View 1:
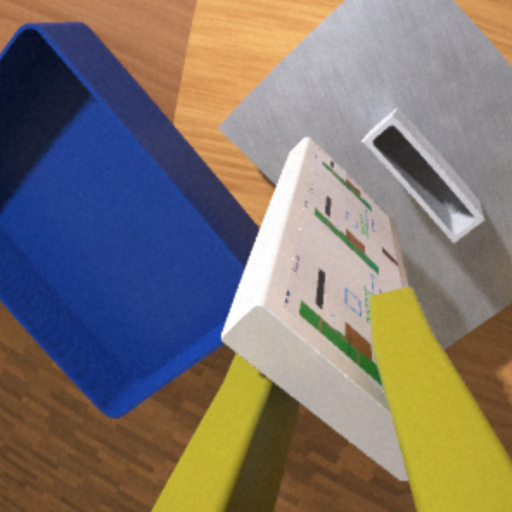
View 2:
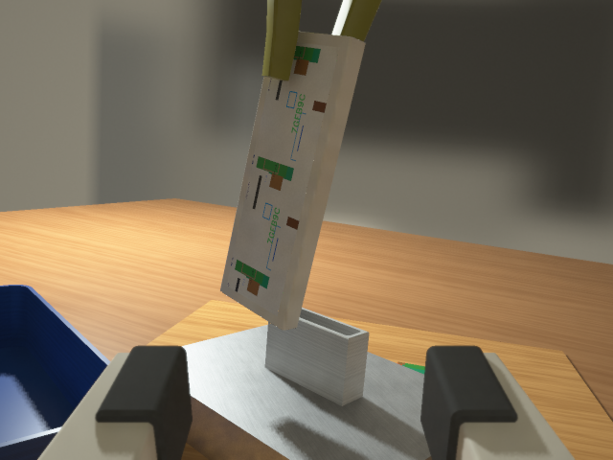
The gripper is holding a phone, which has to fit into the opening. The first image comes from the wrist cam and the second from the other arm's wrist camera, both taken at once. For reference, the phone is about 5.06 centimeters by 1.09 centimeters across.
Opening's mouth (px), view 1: (424, 180)
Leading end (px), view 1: (343, 188)
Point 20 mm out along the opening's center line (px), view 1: (424, 191)
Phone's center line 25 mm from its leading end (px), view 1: (343, 208)
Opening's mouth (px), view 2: (317, 319)
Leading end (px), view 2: (256, 308)
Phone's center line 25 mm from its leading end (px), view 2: (266, 262)
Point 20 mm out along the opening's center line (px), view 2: (320, 282)
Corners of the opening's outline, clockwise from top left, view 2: (275, 308), (290, 304), (362, 331), (347, 336)
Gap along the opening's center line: 5 mm
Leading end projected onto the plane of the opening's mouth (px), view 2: (256, 317)
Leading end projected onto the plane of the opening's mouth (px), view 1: (345, 185)
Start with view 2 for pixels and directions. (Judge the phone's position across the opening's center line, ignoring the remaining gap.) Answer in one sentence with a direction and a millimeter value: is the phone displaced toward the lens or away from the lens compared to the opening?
It is displaced 5 mm toward the lens.
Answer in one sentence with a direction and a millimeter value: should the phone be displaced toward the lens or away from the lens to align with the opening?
It should be displaced 5 mm away from the lens.
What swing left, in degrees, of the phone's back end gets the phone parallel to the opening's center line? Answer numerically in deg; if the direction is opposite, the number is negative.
+8
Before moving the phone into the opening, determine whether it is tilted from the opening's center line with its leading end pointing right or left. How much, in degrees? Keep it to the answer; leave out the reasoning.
8° left
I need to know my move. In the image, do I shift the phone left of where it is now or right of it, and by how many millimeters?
Right of it, 32 mm
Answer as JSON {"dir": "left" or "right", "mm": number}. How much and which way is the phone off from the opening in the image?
{"dir": "left", "mm": 32}
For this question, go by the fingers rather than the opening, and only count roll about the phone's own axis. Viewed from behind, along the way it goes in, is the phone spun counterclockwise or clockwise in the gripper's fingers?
counterclockwise
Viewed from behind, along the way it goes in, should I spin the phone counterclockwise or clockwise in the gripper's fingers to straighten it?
clockwise
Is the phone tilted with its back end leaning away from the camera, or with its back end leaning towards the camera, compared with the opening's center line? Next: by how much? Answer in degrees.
3° towards
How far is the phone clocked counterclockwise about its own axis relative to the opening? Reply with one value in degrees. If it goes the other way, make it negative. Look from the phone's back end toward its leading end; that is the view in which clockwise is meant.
+1
